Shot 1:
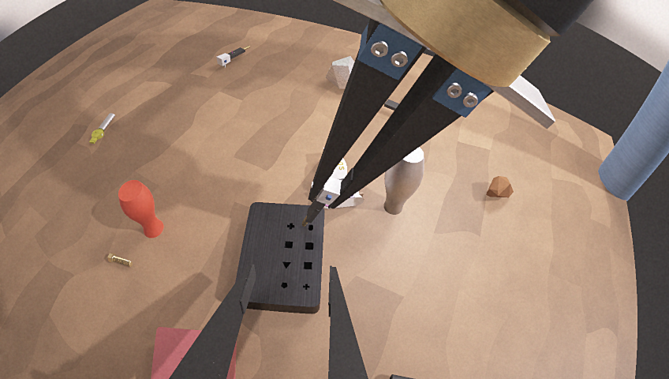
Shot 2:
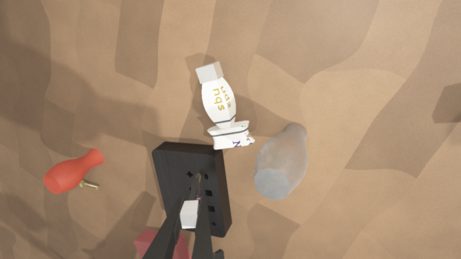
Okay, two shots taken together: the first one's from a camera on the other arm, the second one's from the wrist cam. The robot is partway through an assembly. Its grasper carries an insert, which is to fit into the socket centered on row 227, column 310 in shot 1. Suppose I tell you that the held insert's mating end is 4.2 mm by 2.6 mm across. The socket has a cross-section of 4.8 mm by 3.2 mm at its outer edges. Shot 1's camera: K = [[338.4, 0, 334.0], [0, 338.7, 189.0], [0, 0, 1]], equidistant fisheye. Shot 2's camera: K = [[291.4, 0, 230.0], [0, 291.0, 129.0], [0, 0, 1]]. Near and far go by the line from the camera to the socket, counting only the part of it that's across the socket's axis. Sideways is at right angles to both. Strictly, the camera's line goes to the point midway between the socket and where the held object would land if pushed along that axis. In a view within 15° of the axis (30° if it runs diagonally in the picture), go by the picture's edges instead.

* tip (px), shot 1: [303, 223]
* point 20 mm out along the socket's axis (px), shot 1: [310, 209]
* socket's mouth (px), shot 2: [206, 176]
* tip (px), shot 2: [198, 175]
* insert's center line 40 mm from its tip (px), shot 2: [190, 213]
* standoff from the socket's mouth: 2 mm
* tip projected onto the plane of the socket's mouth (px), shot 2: [199, 174]
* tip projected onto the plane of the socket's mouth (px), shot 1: [303, 225]
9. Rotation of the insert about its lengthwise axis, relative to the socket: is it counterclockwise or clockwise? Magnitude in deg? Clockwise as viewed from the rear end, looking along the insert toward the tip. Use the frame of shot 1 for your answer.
Unclear from this view: probably between 26° clockwise and 17° counterclockwise. I'd look again from closer, or from another side.
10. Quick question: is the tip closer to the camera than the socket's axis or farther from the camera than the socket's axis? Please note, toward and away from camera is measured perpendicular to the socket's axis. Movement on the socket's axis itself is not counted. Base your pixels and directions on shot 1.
farther
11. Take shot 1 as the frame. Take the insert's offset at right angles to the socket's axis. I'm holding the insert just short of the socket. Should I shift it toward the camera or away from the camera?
I should shift it toward the camera.
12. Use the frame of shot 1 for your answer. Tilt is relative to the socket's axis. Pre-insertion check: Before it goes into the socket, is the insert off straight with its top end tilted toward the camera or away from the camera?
Its top end is tilted 3° toward the camera.
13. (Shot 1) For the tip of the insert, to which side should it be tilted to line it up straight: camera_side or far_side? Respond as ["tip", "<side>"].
["tip", "camera_side"]
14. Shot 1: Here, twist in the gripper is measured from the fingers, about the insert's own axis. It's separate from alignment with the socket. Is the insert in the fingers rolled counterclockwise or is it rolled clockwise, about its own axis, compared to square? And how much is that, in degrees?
Hard to tell from this view: probably between 9° clockwise and 35° counterclockwise. I'd look again from closer, or from another side.
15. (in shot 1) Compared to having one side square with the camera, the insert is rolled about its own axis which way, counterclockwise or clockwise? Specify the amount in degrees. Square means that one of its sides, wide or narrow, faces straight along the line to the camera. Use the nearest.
Hard to tell from this view: probably between 5° counterclockwise and 48° counterclockwise. A closer look or another angle would help.
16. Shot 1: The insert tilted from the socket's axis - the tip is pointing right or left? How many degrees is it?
left, 21°
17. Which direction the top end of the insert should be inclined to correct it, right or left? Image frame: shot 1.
It should be inclined to the left.
